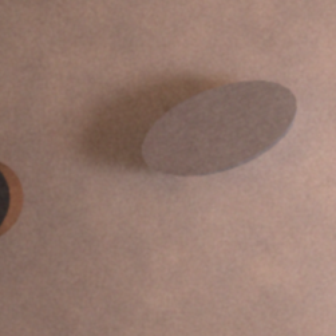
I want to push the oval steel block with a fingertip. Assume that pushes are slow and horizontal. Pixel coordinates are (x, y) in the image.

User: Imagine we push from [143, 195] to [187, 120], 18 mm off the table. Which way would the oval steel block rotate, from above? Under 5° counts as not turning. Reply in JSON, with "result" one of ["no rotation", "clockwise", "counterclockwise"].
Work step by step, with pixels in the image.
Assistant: In the image, it goes mostly up.
The center of mass is at [222, 129].
The push's line passes left of the center of mass.
Pushing up, left of the center of mass, turns it clockwise.
Answer: {"result": "clockwise"}
